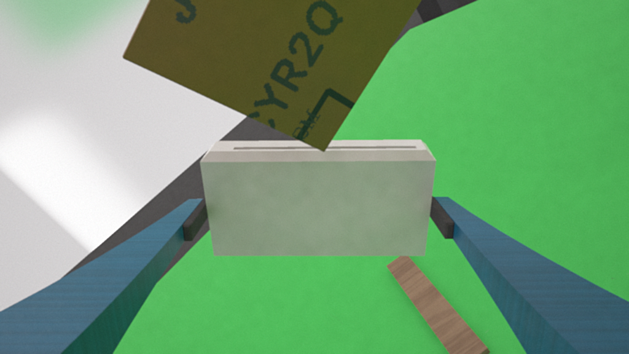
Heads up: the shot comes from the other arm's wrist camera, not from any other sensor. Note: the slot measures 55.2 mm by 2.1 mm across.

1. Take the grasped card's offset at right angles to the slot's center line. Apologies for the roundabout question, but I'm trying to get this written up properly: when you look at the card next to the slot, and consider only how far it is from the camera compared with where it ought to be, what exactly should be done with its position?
Move it farther from the camera
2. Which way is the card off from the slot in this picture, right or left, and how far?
Left, 21.1 mm
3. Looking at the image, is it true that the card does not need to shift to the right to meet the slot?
No
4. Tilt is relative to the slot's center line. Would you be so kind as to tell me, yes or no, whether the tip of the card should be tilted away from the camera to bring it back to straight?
Yes
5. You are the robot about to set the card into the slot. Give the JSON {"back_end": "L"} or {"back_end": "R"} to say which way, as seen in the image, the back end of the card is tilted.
{"back_end": "R"}
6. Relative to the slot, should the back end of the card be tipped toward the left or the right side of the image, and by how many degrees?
Toward the left side, 34 degrees
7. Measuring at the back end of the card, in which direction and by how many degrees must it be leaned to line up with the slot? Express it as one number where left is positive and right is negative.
+34°
